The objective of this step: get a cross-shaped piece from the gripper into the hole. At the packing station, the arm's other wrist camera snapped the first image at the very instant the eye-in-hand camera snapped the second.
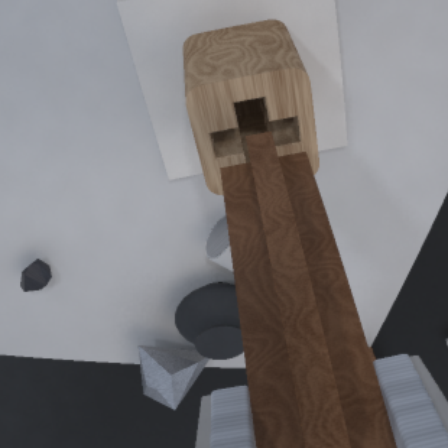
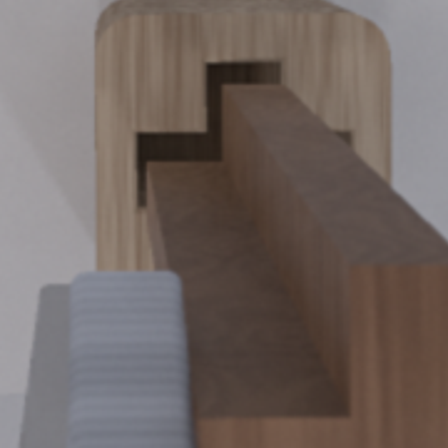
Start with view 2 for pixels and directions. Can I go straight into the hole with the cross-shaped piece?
Yes. It's lined up and straight, so slide it straight in.
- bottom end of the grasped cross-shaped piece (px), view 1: (264, 169)
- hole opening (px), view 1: (256, 138)
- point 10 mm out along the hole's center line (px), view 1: (259, 153)
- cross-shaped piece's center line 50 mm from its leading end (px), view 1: (288, 273)
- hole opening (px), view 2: (244, 170)
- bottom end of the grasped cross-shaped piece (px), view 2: (254, 192)
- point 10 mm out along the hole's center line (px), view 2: (250, 181)
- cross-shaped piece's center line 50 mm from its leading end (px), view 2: (299, 272)
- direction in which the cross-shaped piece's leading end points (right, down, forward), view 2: [-0.01, 0.01, 1.00]
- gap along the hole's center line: 20.1 mm
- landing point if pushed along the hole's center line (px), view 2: (241, 168)
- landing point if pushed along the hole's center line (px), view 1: (257, 138)
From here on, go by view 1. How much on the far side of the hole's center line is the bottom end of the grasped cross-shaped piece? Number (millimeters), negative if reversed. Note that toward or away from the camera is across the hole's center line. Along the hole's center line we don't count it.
0.2
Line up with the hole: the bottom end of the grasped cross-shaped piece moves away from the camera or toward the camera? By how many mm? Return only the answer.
toward, 0.2 mm
